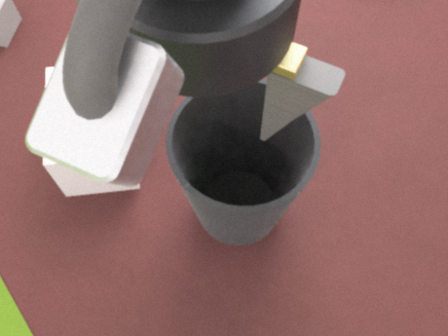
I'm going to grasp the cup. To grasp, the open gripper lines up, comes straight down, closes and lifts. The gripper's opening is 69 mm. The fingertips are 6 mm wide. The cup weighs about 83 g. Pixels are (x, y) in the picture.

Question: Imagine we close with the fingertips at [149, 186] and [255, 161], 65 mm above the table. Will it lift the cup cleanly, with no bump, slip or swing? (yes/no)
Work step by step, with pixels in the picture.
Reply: Way in: clear.
The fingers overlap it by 38 mm from their tips.
Width at the pads: 3 mm
Once gripped, the pads press on it head-on.
Weight: about 83 g
Center of mass: [240, 179], 40 mm horizontally from the middle of where it's gripped
The pads can hold that.
Answer: yes
